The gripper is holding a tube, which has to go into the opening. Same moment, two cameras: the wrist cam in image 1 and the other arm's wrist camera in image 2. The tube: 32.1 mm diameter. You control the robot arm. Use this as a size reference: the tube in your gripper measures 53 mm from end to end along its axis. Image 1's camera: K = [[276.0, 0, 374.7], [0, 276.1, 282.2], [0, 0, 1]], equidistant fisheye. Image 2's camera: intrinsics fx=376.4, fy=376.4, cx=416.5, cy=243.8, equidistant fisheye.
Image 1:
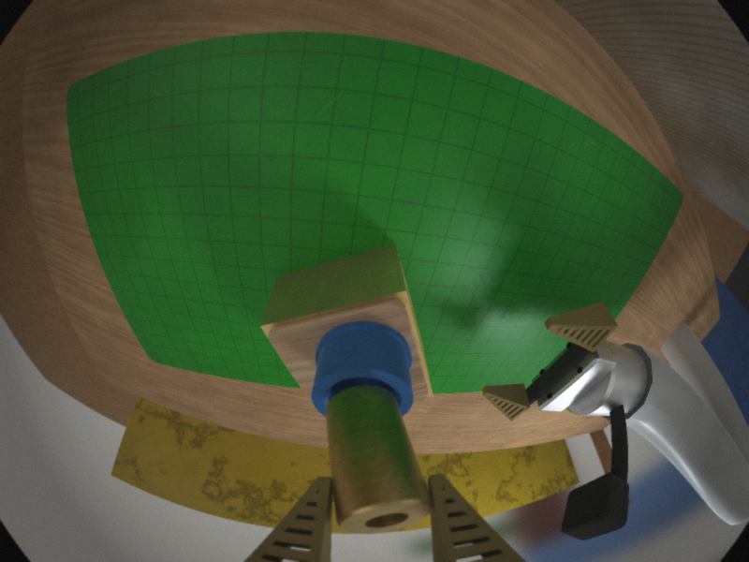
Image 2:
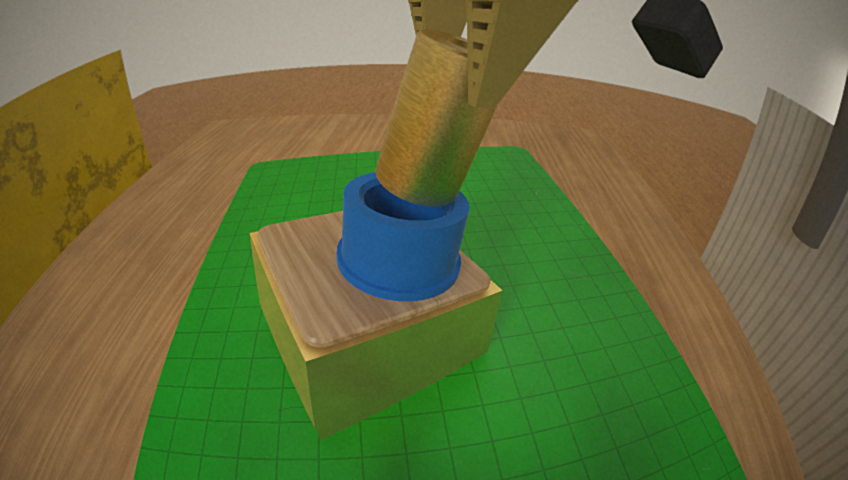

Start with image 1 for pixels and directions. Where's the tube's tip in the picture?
(361, 410)
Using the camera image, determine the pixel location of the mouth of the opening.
(362, 402)
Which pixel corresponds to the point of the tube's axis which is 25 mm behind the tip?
(371, 456)
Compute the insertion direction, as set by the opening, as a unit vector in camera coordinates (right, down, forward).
[-0.01, -0.49, 0.87]
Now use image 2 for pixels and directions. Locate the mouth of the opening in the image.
(407, 195)
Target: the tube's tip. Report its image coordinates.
(417, 179)
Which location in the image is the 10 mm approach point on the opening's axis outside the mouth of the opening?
(410, 171)
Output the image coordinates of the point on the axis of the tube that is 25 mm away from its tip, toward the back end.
(439, 120)
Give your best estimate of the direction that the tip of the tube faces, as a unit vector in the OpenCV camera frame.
[-0.29, 0.72, 0.63]
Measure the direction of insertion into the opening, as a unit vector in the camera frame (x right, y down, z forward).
[-0.13, 0.83, 0.55]
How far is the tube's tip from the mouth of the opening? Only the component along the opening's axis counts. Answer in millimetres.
7 mm
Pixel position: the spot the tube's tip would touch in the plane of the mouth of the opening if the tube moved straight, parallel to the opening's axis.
(415, 195)
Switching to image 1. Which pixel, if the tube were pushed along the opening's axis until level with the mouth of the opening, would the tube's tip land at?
(362, 398)
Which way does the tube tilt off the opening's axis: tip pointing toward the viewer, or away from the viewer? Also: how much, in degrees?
away, 7.4°
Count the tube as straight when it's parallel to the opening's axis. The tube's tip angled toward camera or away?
away
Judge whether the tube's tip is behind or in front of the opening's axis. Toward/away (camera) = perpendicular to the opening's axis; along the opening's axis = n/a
in front
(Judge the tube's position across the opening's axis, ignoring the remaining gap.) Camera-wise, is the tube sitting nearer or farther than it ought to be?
nearer
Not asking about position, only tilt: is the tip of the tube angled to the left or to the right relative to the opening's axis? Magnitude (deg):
left, 9.8°
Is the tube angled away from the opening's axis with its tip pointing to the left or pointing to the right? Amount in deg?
left, 9.8°
